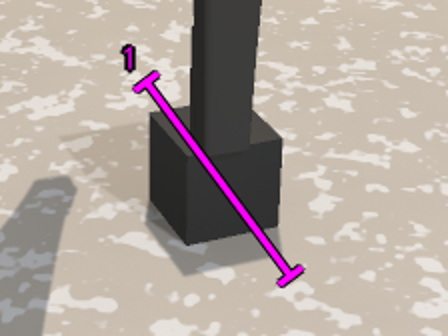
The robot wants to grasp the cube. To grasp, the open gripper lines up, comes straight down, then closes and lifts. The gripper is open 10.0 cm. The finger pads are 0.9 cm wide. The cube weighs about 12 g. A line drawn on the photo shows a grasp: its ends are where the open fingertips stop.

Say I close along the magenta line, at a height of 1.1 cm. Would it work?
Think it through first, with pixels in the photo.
Open fingertips: [146, 82] and [290, 276]
Way in: clear.
The fingers overlap it by 1.3 cm from their tips.
Width at the pads: 2.3 cm
Once gripped, the pads press on it head-on.
Weight: about 12 g
Center of mass: [213, 169], 0.0 cm horizontally from the middle of where it's gripped
The pads can hold that.
Answer: Yes
